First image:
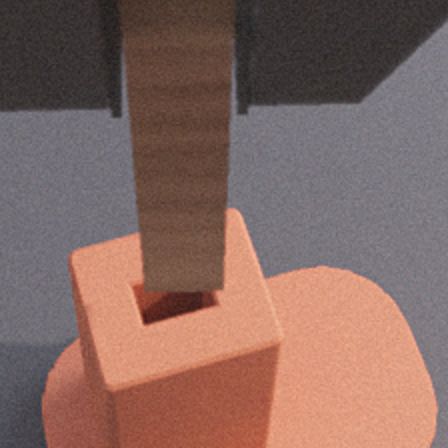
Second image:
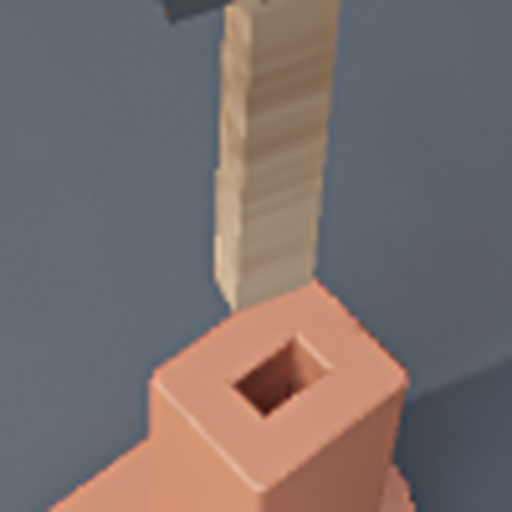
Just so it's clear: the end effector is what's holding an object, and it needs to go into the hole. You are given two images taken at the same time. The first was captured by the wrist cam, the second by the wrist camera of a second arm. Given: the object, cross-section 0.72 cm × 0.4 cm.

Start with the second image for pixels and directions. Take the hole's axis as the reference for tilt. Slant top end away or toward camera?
toward
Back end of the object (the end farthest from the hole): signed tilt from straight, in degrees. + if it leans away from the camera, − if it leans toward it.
2°
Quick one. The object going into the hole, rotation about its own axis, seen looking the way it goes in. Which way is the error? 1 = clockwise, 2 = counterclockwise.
1
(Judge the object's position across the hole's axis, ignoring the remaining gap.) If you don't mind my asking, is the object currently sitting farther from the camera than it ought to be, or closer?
farther
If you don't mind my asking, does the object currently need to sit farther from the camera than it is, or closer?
closer
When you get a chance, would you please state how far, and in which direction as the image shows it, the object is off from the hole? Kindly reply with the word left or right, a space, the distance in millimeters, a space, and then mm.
left 2.4 mm
